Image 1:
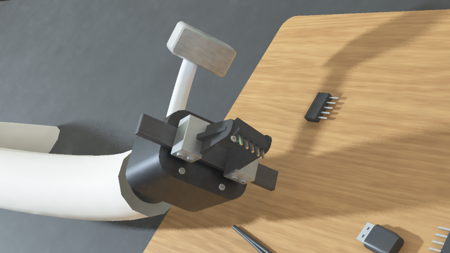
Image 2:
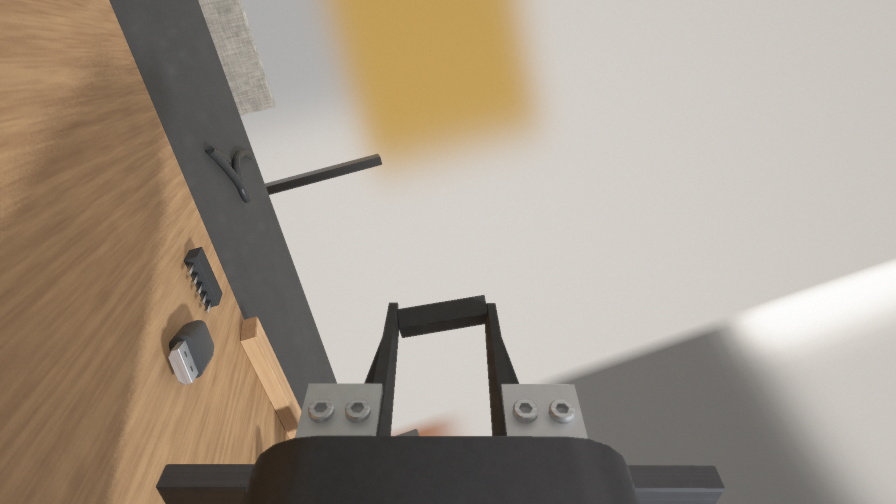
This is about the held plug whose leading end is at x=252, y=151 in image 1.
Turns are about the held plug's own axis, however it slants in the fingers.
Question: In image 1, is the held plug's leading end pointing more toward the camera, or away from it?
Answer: Toward
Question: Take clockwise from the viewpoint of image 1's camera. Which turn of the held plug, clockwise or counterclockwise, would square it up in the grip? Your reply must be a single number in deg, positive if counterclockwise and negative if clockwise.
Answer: +10
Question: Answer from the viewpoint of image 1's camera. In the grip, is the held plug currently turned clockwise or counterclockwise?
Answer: Clockwise
